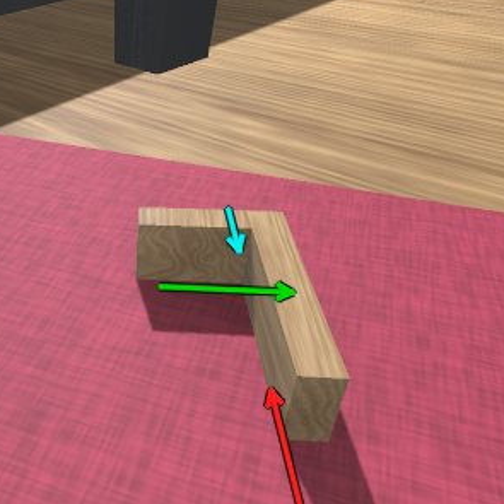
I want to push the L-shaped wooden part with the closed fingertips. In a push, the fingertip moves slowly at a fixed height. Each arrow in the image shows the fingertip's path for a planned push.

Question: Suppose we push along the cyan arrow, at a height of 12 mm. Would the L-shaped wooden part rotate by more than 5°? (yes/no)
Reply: no

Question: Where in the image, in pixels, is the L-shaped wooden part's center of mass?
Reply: (249, 287)

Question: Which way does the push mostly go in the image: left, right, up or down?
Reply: down
